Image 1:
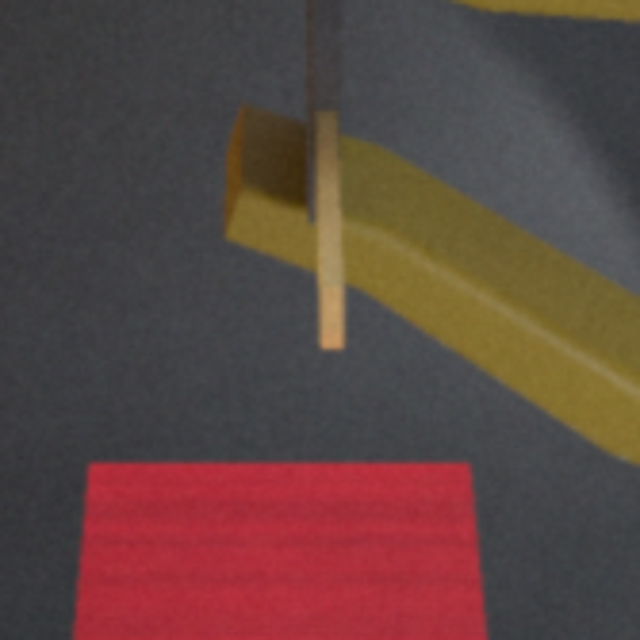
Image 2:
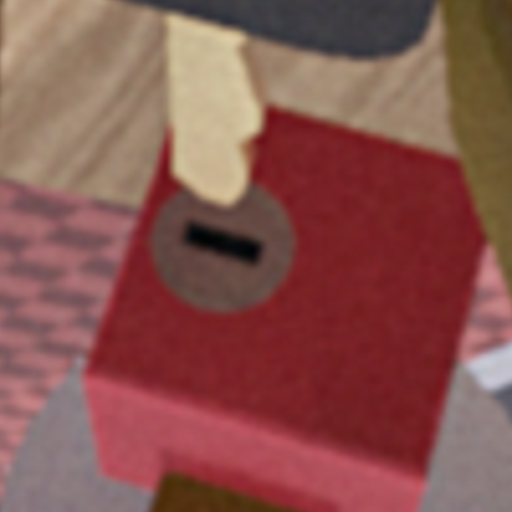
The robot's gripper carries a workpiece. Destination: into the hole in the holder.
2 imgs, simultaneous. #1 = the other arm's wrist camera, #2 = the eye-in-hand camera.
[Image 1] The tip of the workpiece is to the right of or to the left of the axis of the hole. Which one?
Right
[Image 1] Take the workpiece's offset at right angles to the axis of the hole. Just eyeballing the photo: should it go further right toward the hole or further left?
It should go further left.
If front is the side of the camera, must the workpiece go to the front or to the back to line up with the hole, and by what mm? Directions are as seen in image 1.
To the front, 1 mm.
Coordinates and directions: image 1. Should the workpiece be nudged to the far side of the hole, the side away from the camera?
No
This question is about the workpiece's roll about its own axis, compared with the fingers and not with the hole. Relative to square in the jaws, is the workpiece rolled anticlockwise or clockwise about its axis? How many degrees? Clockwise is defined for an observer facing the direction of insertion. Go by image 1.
18° clockwise
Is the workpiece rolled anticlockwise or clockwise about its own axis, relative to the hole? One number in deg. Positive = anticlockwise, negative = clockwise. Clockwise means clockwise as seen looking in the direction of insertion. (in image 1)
0
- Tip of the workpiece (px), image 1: [332, 340]
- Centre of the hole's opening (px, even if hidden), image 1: [278, 530]
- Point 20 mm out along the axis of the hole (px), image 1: [278, 363]
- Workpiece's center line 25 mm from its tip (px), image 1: [326, 170]
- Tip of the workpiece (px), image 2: [220, 189]
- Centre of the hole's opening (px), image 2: [222, 243]
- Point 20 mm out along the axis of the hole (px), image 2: [222, 152]
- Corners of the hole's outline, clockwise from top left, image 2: [188, 219], [265, 242], [257, 267], [180, 244]
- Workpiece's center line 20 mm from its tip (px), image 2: [220, 75]
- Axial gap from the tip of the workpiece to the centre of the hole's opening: 25 mm
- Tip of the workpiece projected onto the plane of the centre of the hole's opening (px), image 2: [220, 298]
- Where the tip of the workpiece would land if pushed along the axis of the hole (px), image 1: [338, 541]
